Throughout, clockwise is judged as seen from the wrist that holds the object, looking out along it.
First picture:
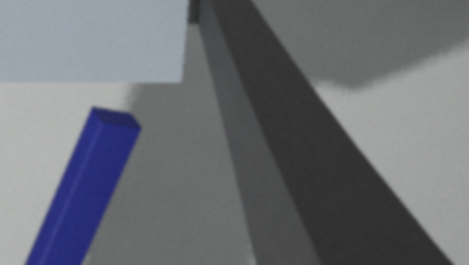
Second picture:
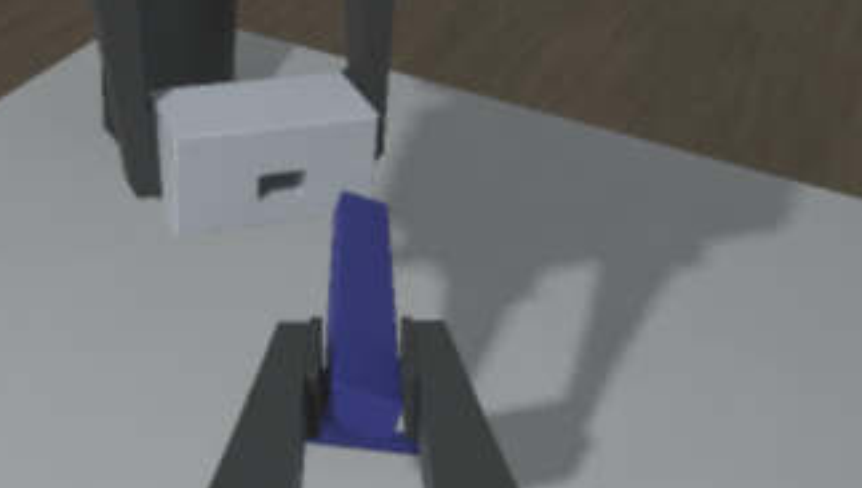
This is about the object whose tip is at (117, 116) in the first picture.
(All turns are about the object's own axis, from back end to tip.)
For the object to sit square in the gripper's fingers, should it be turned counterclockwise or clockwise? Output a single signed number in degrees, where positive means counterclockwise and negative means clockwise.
19
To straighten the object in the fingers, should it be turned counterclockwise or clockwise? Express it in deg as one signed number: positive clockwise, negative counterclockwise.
-19
